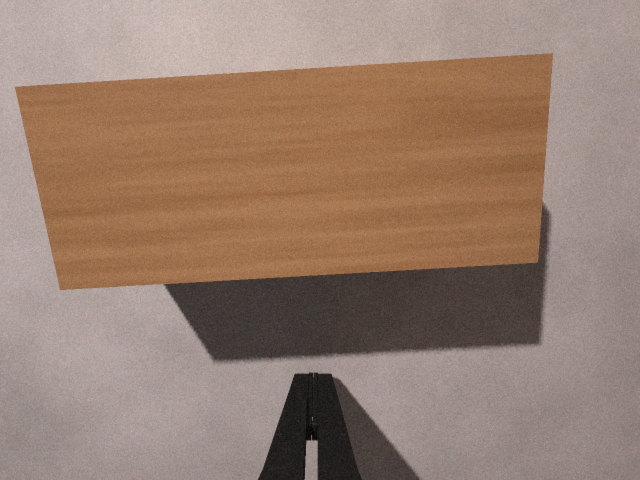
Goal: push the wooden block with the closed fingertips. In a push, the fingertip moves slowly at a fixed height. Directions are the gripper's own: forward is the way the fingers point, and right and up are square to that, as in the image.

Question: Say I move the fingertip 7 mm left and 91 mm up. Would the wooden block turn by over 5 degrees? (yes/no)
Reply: no

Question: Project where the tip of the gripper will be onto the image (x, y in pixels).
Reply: (296, 177)

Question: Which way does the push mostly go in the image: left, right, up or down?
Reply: up

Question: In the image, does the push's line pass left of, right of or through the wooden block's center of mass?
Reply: Through it
